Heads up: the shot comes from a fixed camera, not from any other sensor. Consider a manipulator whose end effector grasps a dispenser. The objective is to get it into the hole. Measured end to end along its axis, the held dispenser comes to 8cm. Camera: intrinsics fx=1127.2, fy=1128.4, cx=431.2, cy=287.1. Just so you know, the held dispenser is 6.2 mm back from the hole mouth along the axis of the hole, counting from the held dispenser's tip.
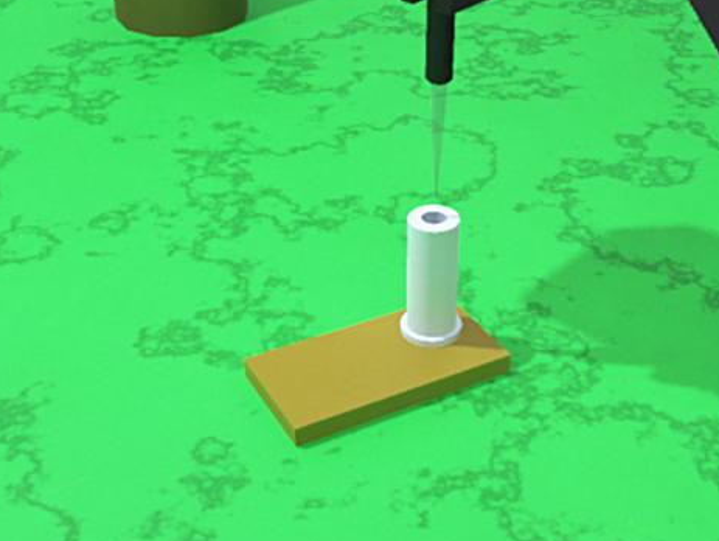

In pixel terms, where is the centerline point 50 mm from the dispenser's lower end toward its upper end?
(439, 52)
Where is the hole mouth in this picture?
(434, 217)
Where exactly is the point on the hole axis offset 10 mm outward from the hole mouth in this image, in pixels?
(434, 190)
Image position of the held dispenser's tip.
(435, 199)
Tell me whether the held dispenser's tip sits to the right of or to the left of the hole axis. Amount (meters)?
right, 0.0003 m
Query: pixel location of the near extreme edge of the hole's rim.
(433, 224)
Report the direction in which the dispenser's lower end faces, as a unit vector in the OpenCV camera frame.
[-0.02, 0.83, 0.55]
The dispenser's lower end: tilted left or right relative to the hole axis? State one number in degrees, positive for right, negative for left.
-0.1
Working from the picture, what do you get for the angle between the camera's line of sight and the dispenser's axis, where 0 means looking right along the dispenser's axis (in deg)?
61.0 degrees
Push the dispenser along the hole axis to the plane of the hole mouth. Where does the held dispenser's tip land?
(435, 215)
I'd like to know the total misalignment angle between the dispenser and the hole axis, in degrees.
0.2 degrees
